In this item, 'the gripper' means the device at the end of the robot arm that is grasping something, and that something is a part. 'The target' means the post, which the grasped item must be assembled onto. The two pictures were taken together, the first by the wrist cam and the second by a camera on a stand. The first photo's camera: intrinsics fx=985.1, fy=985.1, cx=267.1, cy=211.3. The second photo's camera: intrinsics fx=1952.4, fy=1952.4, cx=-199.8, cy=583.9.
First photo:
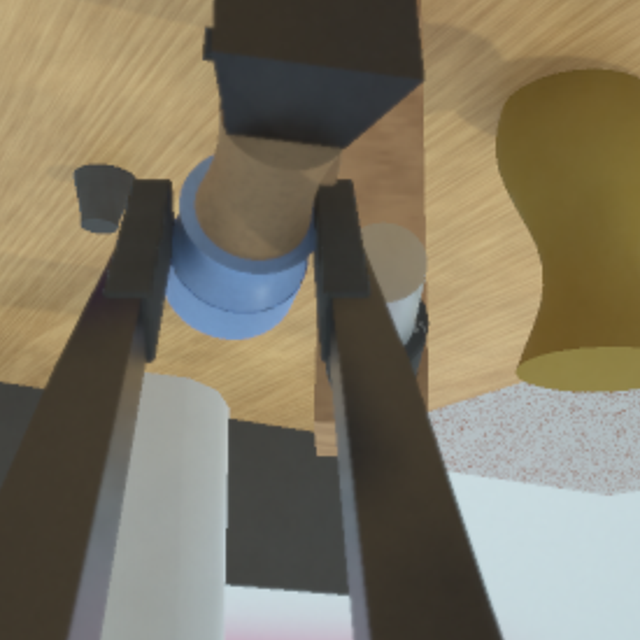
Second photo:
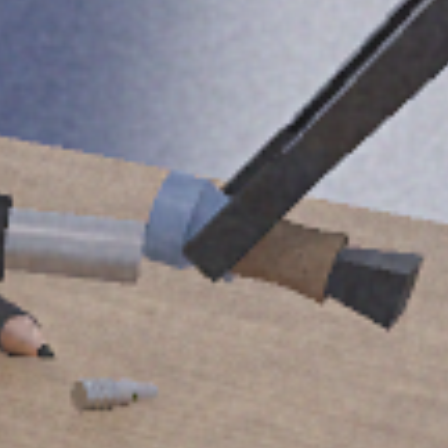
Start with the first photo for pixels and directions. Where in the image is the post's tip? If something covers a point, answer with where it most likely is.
(384,261)
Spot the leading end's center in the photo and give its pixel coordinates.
(228,278)
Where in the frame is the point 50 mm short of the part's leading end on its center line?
(298,78)
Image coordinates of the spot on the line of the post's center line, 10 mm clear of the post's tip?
(386,237)
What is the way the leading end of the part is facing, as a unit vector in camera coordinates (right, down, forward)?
[-0.20, 0.53, 0.82]
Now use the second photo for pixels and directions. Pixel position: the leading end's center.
(159,213)
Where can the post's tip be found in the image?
(140,253)
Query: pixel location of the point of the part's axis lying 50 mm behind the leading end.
(364,278)
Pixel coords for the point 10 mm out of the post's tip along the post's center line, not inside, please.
(185,258)
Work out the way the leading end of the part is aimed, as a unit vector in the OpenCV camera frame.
[-0.88, -0.36, 0.31]
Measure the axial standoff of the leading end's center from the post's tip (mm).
3.2 mm
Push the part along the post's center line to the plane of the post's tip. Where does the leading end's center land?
(145,212)
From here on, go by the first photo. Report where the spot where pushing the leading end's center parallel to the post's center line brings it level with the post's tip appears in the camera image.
(230,285)
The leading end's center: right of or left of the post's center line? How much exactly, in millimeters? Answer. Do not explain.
Left, 25.3 mm
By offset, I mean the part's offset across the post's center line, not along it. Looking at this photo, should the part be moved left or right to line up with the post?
It should be moved right.
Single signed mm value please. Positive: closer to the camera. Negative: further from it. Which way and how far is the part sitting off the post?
2.2
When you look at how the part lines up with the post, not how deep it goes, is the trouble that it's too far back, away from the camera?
No
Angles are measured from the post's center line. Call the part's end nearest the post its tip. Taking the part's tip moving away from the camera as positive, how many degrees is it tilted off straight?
-7°
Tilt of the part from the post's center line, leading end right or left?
Left
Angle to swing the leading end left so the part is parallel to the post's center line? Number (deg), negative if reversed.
-15
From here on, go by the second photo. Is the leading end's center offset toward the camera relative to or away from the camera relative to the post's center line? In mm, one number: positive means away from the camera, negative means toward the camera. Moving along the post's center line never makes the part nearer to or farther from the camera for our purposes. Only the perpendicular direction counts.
23.6
